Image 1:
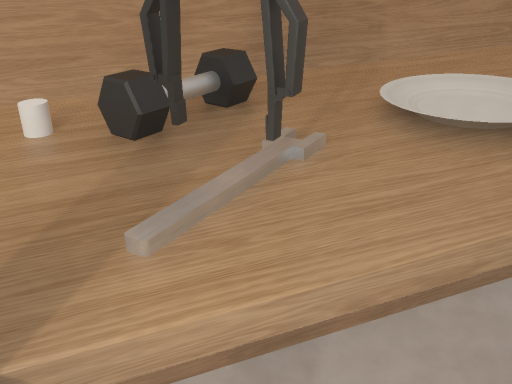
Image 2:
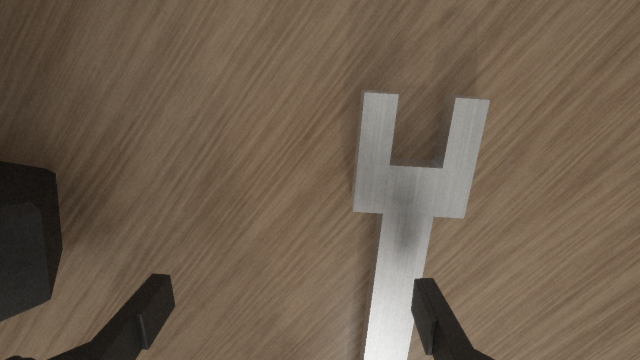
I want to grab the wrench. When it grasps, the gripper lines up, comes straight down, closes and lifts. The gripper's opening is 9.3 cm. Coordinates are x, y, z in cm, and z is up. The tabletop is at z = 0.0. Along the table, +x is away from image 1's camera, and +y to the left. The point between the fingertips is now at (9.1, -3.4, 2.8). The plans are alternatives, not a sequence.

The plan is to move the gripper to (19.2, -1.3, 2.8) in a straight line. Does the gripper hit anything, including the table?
Yes.

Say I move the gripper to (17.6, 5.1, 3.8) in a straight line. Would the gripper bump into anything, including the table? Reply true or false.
true

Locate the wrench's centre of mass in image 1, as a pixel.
(245, 174)
